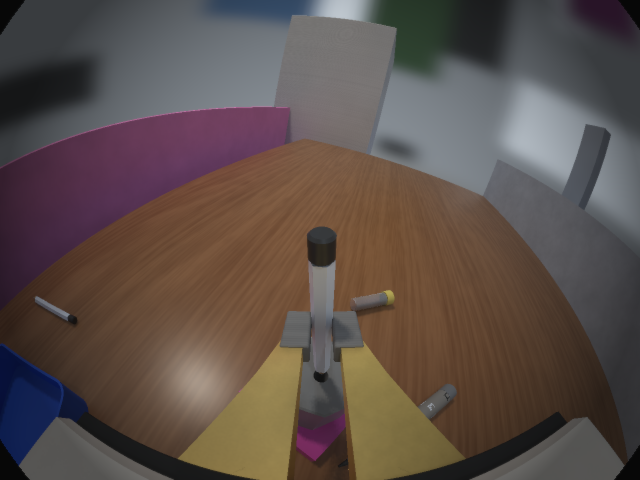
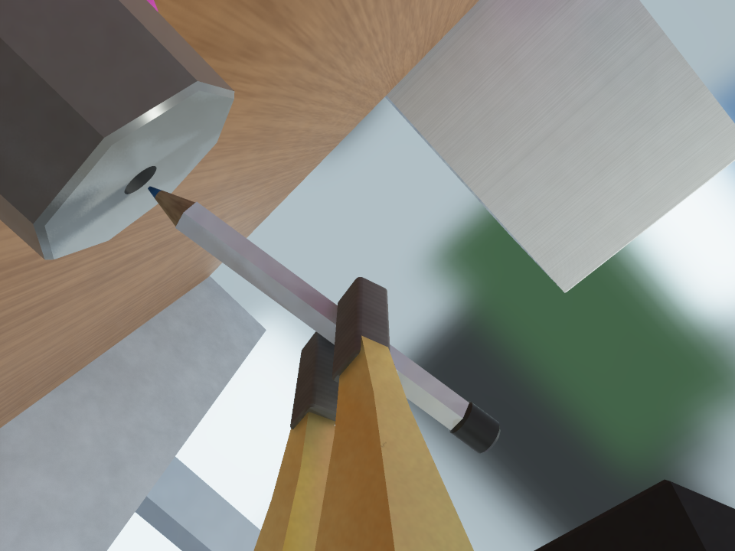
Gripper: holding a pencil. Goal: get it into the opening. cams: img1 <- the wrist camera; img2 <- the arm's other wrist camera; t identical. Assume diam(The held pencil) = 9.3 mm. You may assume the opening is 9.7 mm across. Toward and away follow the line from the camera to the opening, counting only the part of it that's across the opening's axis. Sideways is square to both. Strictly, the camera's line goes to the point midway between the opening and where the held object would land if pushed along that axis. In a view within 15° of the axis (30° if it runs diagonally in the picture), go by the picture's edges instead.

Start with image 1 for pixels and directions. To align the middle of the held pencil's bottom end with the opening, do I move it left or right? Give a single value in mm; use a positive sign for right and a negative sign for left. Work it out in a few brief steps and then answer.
Leading end at (321, 374), opening at (321, 375)
Gap along the axis ≈ 2.6 mm
Pushed straight in, it lands at (320, 375)
Its miss has a component of 0.1 px left
Scale that way ≈ 1.57 px/mm
Offset = 0.1 / 1.57 = 0.1 mm
Answer: 0.1
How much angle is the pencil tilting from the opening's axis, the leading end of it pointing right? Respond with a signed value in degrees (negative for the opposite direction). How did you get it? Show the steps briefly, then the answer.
Leading end at (321, 374)
50 mm back along its center line: (321, 332)
If it were straight, that would be at (342, 331)
The difference has a component of 18.1 px left
At about 2.15 px/mm, that's 18.1 / 2.15 = 8.4 mm
Its rear end leans asin(8.4 / 50) = 10° that way, so its leading end points right
Answer: 10
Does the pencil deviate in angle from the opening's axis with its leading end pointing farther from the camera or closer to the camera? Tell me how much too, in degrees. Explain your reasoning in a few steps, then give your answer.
Leading end at (321, 374)
50 mm back along its center line: (321, 332)
If it were straight, that would be at (342, 331)
The difference has a component of 8.0 px closer to the camera
At about 1.71 px/mm, that's 8.0 / 1.71 = 4.7 mm
Its rear end leans asin(4.7 / 50) = 5° that way, so its leading end points farther from the camera
Answer: Farther, 5°
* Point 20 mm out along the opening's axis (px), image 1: (327, 362)
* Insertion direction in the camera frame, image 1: [-0.19, 0.83, 0.53]
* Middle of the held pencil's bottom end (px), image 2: (149, 187)
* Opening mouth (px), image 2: (140, 180)
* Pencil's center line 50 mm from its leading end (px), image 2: (315, 310)
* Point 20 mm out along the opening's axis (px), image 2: (202, 239)
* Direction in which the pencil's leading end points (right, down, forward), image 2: [-0.80, -0.60, -0.03]
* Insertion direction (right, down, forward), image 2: [-0.69, -0.71, -0.15]
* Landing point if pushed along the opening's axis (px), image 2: (141, 179)
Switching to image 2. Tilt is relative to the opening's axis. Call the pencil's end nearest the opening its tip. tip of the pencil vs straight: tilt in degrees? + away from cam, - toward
+8°
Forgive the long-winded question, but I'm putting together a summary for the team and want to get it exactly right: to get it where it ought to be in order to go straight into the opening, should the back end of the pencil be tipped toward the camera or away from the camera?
Away
